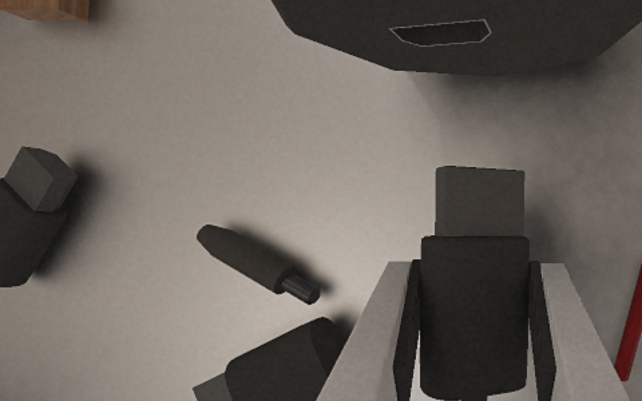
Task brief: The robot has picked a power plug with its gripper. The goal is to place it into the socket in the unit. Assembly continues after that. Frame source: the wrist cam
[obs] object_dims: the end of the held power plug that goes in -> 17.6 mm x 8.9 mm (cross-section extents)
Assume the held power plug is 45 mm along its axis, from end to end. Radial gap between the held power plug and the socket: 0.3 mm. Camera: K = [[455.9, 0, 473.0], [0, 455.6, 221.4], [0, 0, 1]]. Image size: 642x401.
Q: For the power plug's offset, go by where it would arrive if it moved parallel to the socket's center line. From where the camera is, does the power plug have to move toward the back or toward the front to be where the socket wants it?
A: front

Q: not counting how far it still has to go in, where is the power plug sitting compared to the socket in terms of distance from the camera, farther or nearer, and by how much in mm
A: farther, 4 mm

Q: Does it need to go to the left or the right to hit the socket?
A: left
